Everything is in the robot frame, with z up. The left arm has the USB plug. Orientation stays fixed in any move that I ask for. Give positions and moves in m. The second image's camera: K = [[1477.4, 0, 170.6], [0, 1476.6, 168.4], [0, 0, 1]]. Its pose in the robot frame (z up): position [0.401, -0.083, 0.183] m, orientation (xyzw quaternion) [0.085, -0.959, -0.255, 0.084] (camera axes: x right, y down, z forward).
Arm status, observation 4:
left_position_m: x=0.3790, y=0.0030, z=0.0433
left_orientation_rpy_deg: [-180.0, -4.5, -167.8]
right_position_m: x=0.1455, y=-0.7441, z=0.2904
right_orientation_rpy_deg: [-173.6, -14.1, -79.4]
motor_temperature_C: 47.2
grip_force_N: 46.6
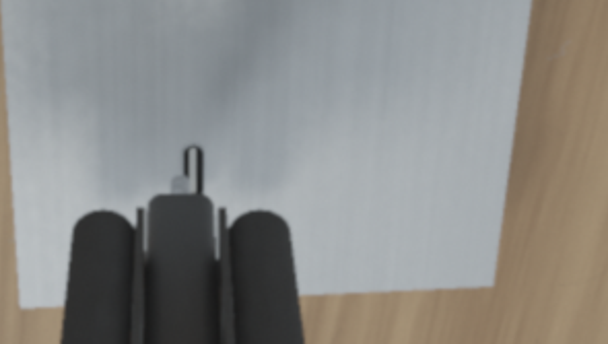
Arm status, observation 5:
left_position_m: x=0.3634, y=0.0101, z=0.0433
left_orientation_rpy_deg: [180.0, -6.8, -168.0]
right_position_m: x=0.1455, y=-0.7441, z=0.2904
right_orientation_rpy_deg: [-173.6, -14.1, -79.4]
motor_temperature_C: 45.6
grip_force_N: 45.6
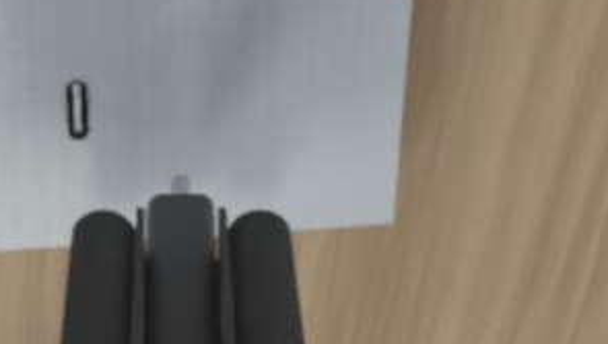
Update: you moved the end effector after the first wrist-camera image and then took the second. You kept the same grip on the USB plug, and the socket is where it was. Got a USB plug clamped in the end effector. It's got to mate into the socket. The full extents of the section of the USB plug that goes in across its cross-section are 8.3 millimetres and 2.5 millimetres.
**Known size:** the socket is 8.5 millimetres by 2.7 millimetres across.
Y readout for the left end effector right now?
0.0101 m
